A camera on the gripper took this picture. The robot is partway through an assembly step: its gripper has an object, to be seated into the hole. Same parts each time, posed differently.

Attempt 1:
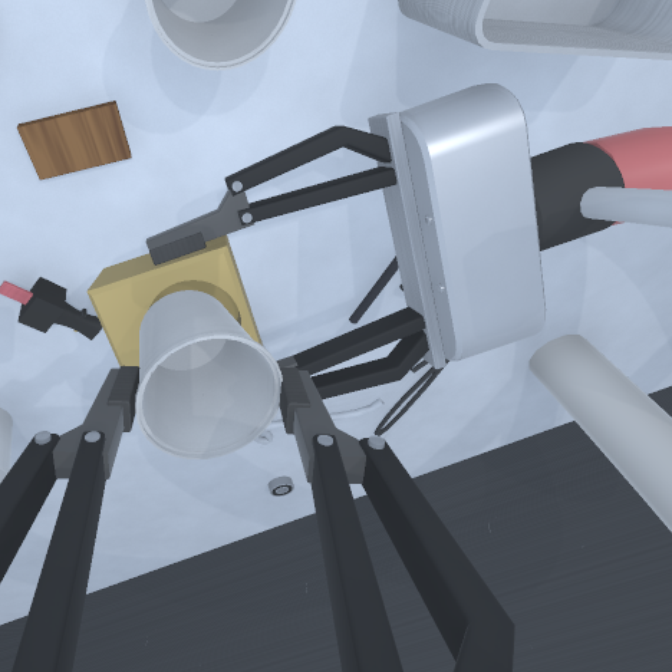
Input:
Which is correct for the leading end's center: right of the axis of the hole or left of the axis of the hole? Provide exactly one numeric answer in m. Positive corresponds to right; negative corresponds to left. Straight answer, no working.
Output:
-0.0036
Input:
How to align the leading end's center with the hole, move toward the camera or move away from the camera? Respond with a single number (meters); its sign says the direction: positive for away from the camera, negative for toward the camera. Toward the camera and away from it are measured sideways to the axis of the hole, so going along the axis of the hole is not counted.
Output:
-0.0013
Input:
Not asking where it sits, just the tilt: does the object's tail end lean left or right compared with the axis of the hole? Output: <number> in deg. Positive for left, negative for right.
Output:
-14
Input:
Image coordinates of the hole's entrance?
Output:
(193, 325)

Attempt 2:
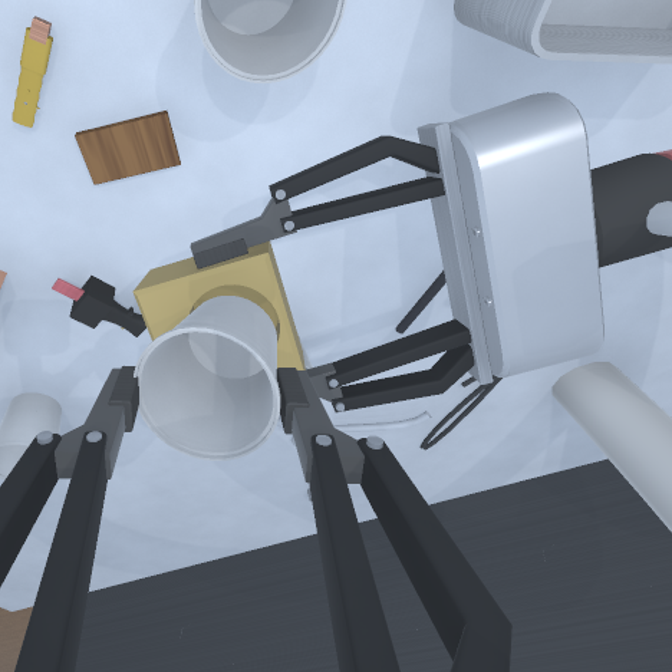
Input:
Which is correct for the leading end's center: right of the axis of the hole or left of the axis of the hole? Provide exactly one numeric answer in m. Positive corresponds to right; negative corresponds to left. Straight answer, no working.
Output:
-0.0001
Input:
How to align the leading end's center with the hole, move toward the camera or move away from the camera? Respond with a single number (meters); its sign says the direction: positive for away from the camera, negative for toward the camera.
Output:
0.0001
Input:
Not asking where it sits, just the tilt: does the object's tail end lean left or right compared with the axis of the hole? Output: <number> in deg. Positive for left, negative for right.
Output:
7
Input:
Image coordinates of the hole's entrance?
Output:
(233, 328)

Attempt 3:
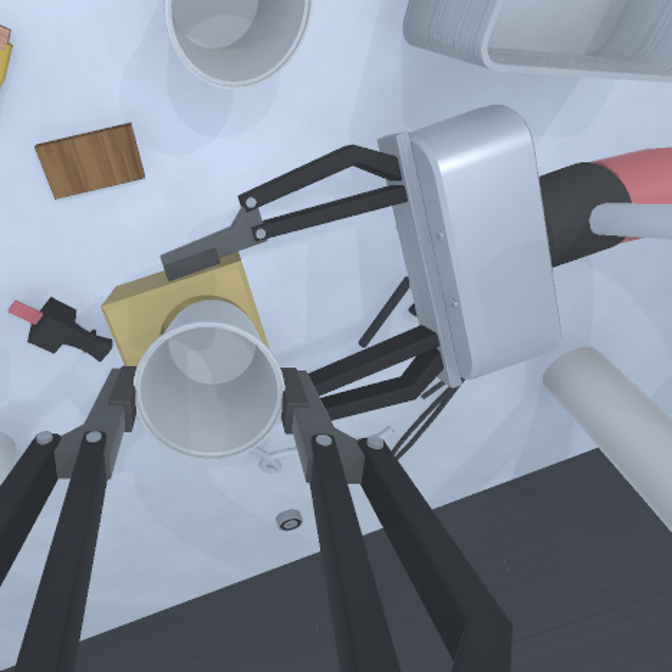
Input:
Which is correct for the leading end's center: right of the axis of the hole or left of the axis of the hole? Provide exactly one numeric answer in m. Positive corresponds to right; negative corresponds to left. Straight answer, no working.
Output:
0.0022
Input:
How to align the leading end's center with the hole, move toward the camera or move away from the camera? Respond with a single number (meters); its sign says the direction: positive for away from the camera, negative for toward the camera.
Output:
-0.0009
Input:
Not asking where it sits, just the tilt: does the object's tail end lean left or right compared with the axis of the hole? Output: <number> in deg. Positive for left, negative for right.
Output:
2
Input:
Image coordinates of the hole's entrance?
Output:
(207, 341)

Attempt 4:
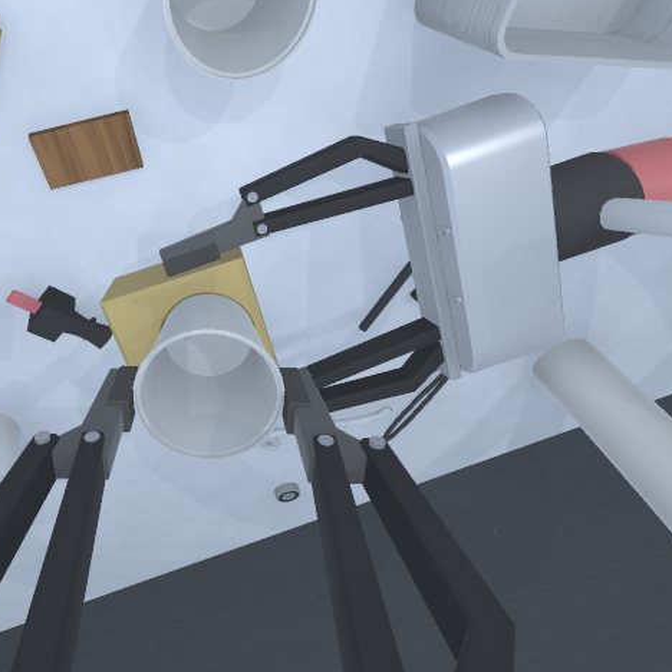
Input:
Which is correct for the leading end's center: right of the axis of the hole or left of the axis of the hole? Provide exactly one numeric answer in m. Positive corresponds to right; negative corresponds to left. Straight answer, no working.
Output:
0.0004
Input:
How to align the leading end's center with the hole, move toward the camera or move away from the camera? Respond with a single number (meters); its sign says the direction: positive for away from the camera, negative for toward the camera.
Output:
0.0004
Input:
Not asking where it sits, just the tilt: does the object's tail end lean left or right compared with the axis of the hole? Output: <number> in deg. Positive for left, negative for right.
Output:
0
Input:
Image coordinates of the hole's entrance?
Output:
(207, 337)

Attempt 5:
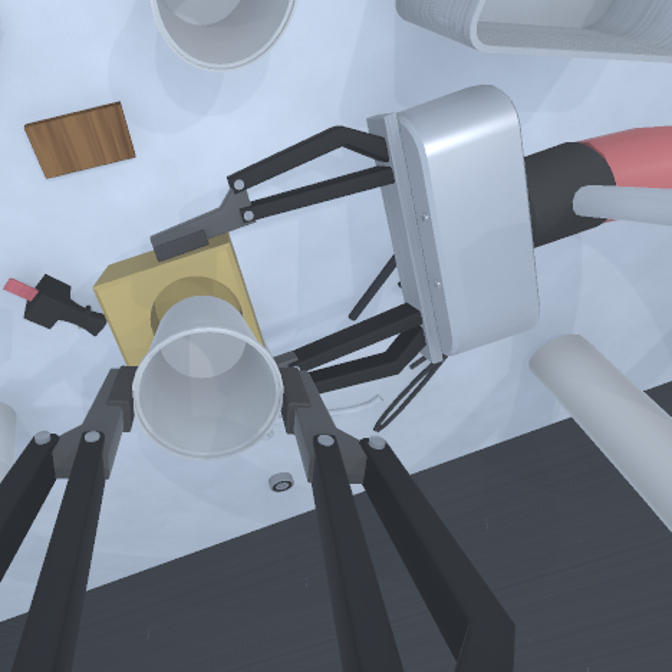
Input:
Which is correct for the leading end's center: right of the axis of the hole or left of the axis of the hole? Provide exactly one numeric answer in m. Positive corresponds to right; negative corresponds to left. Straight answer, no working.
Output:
0.0032
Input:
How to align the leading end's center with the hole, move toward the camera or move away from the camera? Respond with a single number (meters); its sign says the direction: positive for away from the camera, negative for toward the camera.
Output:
-0.0044
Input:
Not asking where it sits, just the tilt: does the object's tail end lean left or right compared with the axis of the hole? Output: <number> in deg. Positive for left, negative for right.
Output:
-3
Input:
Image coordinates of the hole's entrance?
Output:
(196, 320)
